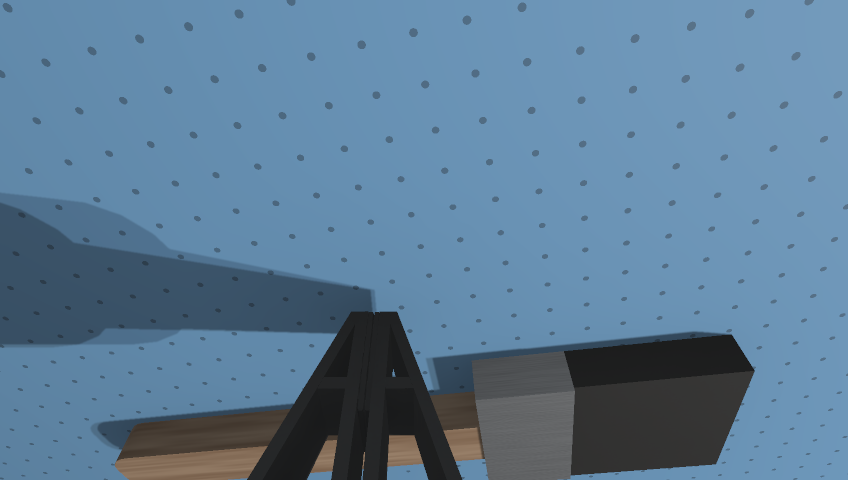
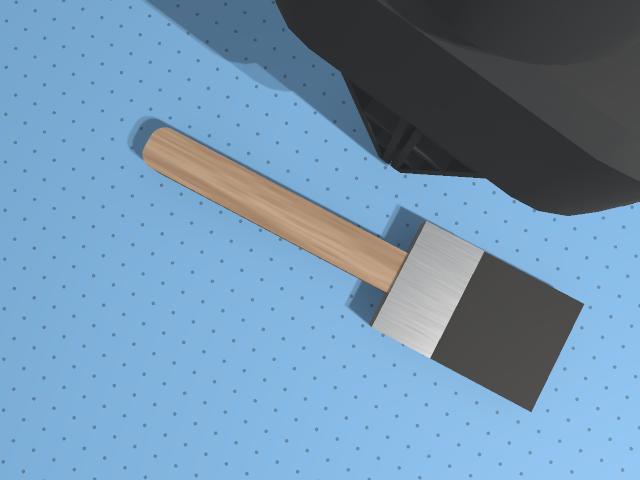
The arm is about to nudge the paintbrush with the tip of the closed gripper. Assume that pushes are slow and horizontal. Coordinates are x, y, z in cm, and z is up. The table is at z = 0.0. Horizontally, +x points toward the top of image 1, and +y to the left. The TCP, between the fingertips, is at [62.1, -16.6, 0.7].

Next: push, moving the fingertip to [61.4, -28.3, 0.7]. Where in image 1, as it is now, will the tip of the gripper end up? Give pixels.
[828, 351]

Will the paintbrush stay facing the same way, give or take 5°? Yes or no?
Yes
